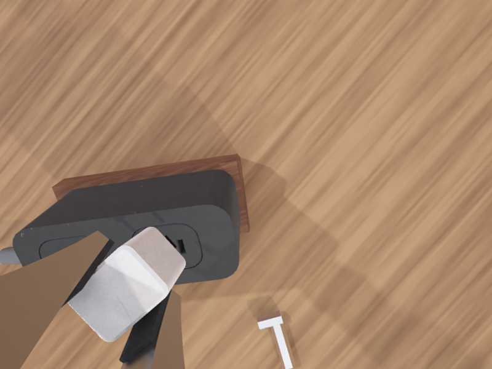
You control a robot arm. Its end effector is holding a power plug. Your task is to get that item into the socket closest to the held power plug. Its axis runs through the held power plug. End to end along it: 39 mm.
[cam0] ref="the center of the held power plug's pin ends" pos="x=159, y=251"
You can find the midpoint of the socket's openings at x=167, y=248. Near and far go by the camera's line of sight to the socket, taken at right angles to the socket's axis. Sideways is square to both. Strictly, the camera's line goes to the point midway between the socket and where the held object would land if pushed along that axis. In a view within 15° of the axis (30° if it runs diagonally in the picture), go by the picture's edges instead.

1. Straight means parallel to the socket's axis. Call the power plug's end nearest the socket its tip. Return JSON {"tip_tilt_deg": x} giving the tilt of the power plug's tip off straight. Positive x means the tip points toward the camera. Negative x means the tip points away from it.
{"tip_tilt_deg": -14}
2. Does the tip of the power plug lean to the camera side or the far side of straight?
It leans to the far side, by 14°.
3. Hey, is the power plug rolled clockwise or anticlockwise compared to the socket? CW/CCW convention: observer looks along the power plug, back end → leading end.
anticlockwise
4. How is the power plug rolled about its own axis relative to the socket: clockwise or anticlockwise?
anticlockwise
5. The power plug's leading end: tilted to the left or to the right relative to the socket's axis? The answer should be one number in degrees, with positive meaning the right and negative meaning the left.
+9
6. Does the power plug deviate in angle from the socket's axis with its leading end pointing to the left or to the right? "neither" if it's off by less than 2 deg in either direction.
right
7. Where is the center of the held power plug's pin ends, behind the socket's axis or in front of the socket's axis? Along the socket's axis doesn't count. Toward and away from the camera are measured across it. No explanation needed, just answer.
in front
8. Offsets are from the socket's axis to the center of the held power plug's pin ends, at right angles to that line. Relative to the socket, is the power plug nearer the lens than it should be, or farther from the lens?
Nearer
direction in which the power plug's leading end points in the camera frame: [0.04, -0.11, 0.99]
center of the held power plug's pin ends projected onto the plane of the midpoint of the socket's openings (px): x=164, y=238
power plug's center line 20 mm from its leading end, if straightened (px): x=144, y=285
